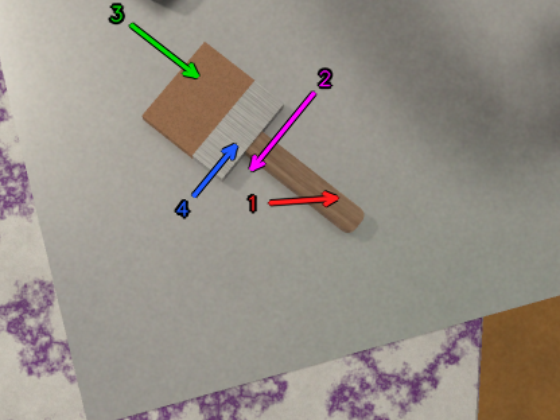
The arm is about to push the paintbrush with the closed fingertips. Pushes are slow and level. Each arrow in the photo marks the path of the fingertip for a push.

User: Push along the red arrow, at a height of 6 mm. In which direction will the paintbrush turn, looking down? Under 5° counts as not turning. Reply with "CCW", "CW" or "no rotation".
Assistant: CCW
